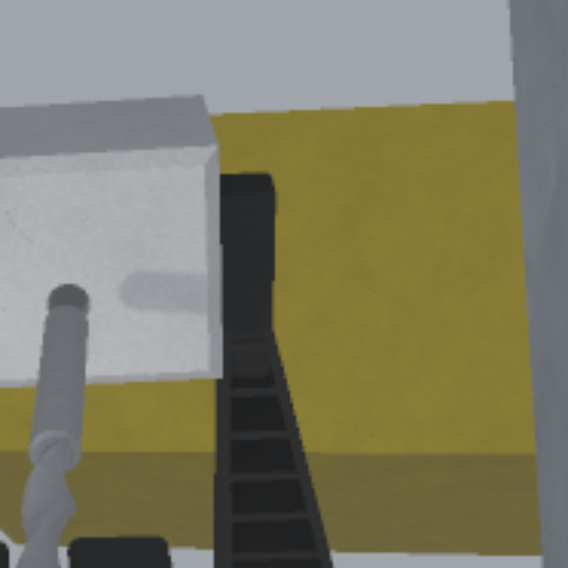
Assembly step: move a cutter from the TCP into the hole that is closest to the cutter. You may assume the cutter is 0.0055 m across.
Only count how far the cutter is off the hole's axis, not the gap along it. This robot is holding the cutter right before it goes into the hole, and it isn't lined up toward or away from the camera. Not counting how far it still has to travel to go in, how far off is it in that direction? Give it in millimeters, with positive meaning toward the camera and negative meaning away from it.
+1.5 mm
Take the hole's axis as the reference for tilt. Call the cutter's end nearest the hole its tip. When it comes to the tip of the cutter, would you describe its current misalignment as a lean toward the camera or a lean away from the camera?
Toward
